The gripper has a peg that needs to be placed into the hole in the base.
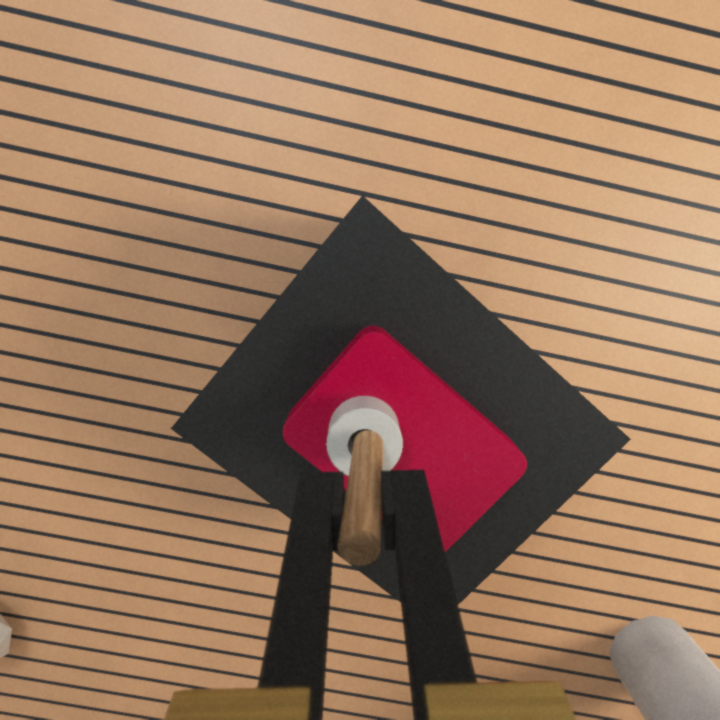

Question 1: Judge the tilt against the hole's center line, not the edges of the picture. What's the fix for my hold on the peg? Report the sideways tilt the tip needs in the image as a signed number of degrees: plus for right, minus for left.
-3.8°
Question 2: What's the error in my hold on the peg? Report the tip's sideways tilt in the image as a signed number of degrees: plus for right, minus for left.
3.8°
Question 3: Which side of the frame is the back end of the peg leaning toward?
Left
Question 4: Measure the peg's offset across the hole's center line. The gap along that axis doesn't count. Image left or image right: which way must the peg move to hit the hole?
Image left
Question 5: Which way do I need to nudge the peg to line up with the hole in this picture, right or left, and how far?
Left, 1.1 mm
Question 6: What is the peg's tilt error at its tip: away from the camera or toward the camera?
The tip is off by 4.6° toward the camera.
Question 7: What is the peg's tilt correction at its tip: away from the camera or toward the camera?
The tip needs 4.6° away from the camera.
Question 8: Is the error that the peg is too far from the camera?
No
